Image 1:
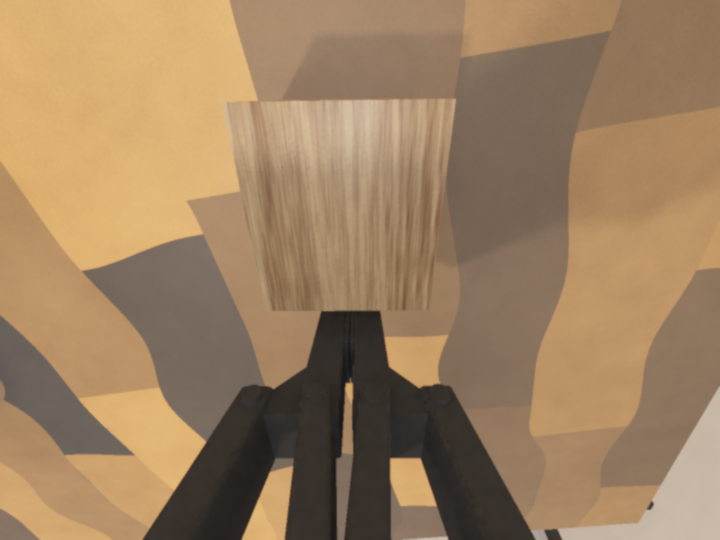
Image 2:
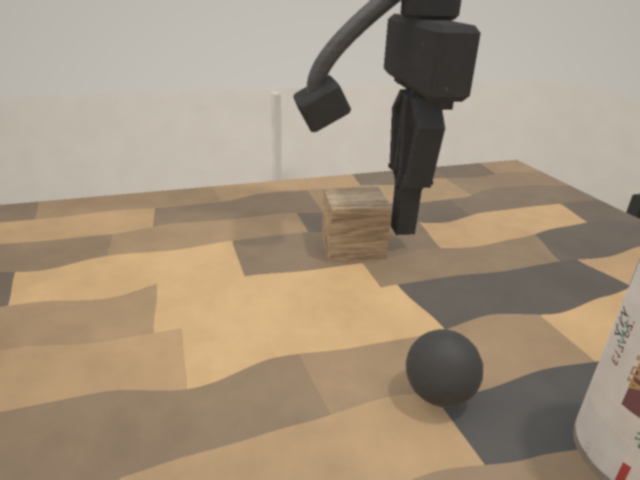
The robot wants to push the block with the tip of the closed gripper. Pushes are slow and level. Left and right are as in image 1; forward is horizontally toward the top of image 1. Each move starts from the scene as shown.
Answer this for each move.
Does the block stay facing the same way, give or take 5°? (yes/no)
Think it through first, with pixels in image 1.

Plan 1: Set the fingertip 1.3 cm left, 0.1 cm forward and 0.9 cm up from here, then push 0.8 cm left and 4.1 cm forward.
Center of mass: (347, 194)
Path: (317, 310) to (281, 204)
Looking along the push, its line passes 2.1 cm left of the center of mass.
Pushing on the left turns it clockwise.
Answer: no

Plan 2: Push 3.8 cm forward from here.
Center of mass: (347, 194)
Path: (352, 299) to (350, 207)
The line of the push goes through the center of mass.
That leaves almost no lever to turn it.
Answer: yes

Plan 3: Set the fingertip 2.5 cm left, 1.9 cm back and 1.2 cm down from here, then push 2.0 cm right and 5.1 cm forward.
Center of mass: (347, 194)
Path: (300, 317) to (338, 211)
The line of the push goes through the center of mass.
That leaves almost no lever to turn it.
Answer: yes

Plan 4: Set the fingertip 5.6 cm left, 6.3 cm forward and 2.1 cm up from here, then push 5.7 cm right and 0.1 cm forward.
Center of mass: (347, 194)
Path: (115, 134) to (350, 131)
Looking along the push, its line passes 1.9 cm left of the center of mass.
Pushing on the left turns it clockwise.
Answer: no

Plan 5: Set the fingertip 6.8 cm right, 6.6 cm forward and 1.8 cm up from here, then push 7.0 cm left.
Center of mass: (347, 194)
Path: (630, 118) to (339, 117)
Looking along the push, its line passes 2.1 cm right of the center of mass.
Pushing on the right turns it counterclockwise.
Answer: no

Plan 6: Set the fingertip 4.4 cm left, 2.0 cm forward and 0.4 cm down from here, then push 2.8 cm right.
Center of mass: (347, 194)
Path: (238, 248) to (310, 247)
Looking along the push, its line passes 2.4 cm right of the center of mass.
Pushing on the right turns it counterclockwise.
Answer: no
